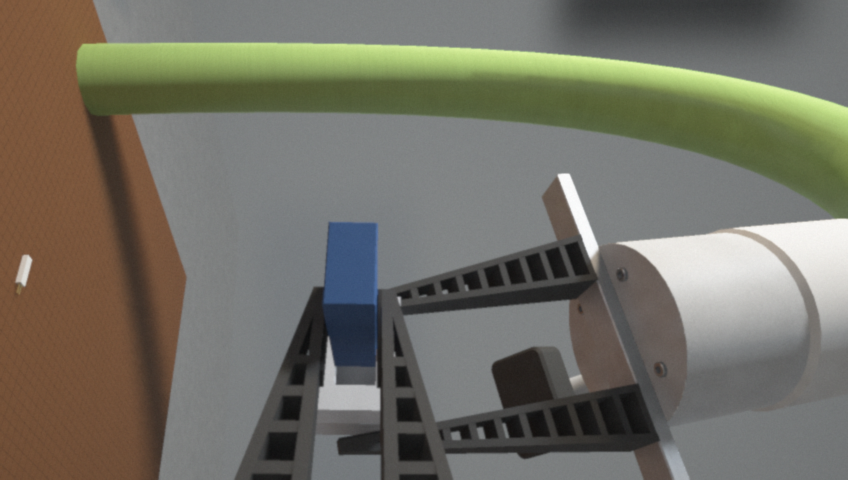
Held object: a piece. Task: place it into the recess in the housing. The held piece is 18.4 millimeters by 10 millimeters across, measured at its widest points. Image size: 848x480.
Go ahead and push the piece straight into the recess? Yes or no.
No. Swing the piece's rear end 2° to the right, pivoting on its tip. Then slide it straight in.
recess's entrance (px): [356, 350]
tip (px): [356, 331]
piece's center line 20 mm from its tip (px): [354, 299]
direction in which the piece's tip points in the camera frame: [-0.07, 0.49, 0.87]
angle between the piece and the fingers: 65°
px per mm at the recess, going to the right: 3.7
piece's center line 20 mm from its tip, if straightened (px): [357, 298]
